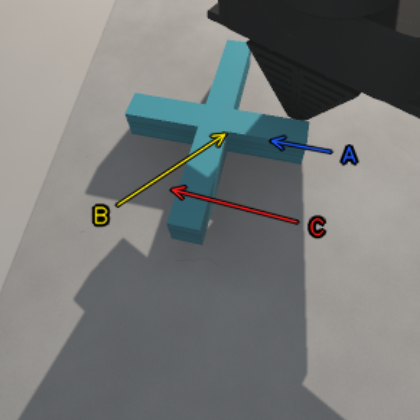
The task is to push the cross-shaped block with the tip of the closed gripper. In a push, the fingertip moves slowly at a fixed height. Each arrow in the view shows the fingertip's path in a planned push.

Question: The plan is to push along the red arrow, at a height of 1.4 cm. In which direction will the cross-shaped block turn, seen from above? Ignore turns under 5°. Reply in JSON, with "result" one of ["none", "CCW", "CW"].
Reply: {"result": "CW"}

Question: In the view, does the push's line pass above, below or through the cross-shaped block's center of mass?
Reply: Below it

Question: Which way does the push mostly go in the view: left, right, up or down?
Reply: left

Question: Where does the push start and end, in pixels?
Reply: From [296, 222] to [172, 189]
